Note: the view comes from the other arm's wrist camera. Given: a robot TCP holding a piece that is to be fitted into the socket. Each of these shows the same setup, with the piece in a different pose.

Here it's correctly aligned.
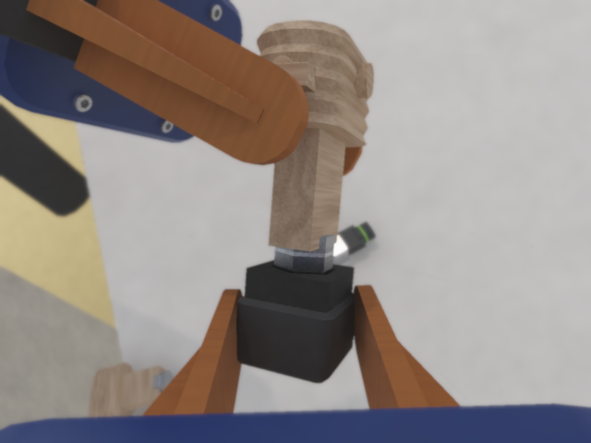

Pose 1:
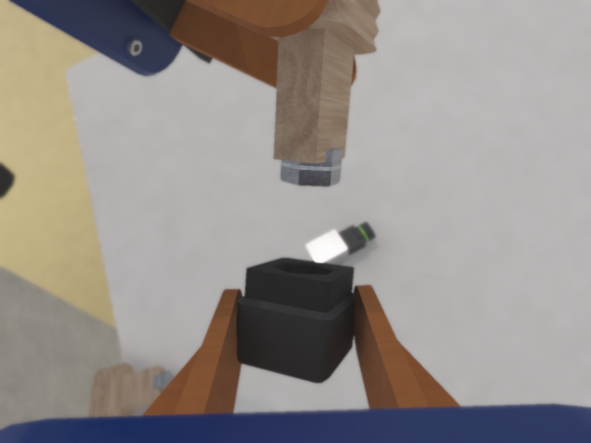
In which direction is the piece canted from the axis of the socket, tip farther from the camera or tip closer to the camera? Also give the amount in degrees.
Farther, 10°
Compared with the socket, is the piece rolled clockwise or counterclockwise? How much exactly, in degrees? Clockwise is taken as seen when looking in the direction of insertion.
Clockwise, 1°
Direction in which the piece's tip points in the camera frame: [-0.06, 0.97, 0.24]

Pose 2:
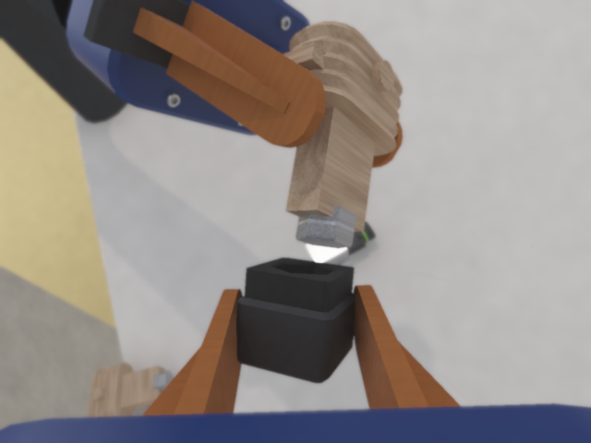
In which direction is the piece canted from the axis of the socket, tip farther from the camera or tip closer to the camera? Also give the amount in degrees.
Closer, 16°
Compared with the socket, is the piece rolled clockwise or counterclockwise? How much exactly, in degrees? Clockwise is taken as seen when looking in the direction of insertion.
Clockwise, 20°
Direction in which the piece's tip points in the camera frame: [-0.16, 0.97, -0.20]

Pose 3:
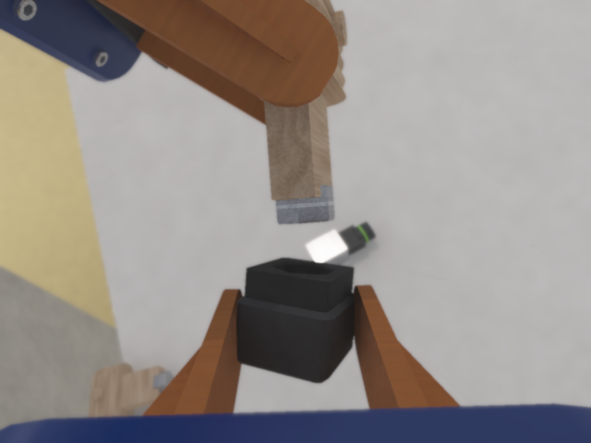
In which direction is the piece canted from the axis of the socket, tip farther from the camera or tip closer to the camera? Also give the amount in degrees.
Closer, 2°
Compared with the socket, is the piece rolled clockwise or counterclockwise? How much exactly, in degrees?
Counterclockwise, 6°
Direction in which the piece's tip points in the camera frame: [0.07, 1.00, 0.03]
